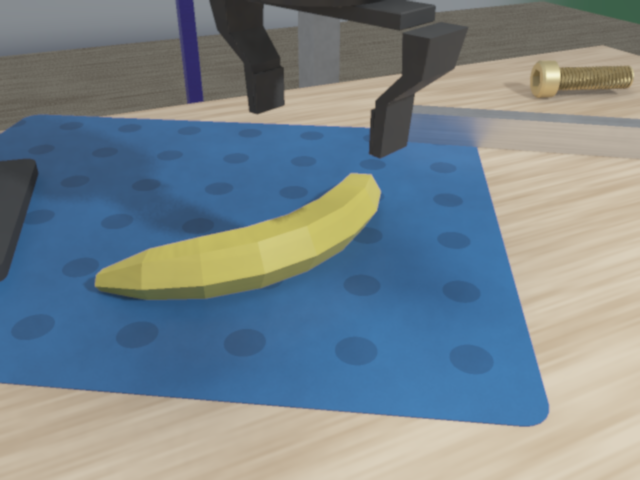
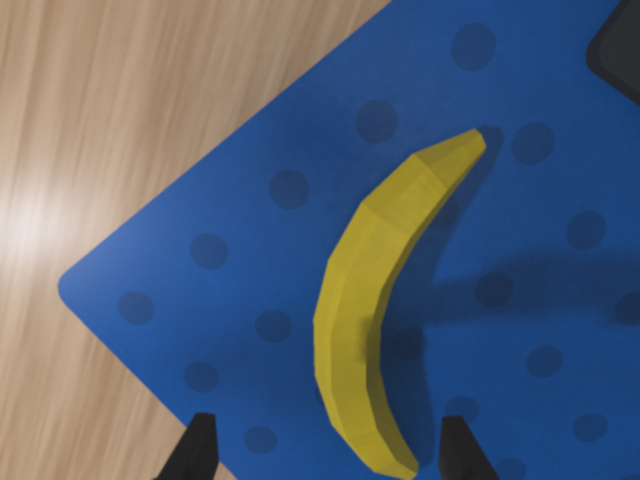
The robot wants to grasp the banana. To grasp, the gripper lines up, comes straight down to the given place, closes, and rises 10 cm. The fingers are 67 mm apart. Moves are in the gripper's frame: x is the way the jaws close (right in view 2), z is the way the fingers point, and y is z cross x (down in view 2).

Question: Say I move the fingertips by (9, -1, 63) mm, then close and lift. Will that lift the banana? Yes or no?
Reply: Yes

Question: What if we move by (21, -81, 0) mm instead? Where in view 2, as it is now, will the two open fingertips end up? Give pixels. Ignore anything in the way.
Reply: (277, 168) and (547, 168)

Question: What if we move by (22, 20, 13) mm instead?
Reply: (294, 459) and (487, 461)

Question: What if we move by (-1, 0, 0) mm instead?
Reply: (213, 437) and (435, 440)

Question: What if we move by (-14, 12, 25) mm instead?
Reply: (201, 416) and (381, 418)
